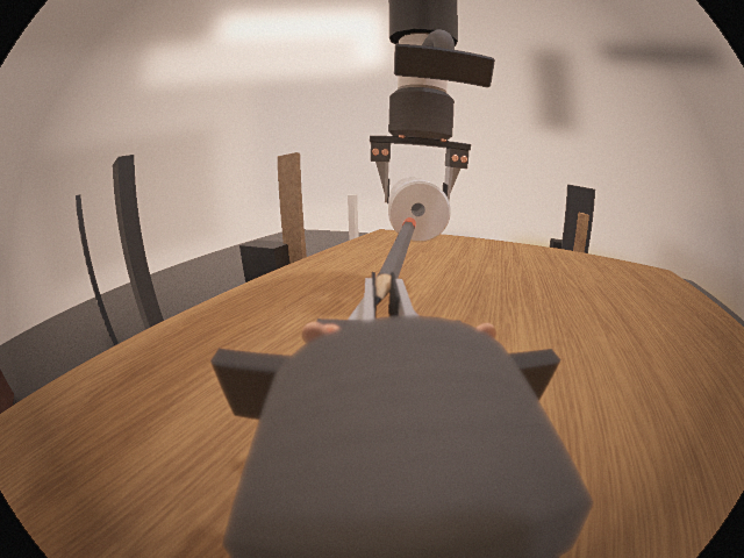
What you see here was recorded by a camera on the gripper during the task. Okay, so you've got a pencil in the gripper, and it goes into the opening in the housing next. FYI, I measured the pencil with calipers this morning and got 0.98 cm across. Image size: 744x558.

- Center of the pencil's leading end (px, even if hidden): (410, 223)
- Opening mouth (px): (418, 209)
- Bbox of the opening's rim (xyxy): [411, 202, 425, 216]
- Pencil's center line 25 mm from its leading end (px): (406, 232)
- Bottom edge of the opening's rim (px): (417, 216)
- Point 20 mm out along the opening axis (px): (421, 214)
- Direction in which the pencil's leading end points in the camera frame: [0.24, -0.45, 0.86]
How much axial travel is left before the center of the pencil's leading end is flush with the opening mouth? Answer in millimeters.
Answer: Unclear when looking along the axis: about 0 to 15 mm. A side view would settle it.
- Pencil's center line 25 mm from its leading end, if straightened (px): (412, 231)
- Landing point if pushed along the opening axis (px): (409, 222)
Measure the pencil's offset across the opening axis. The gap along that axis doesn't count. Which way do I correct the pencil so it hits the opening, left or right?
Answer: right
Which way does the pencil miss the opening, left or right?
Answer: left
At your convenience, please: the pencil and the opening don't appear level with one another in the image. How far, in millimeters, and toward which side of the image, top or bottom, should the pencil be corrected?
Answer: Toward the top, 10.7 mm
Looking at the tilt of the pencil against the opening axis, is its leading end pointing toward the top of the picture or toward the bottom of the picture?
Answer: Up
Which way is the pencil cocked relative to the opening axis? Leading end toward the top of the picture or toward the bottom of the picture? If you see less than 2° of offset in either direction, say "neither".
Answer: Up
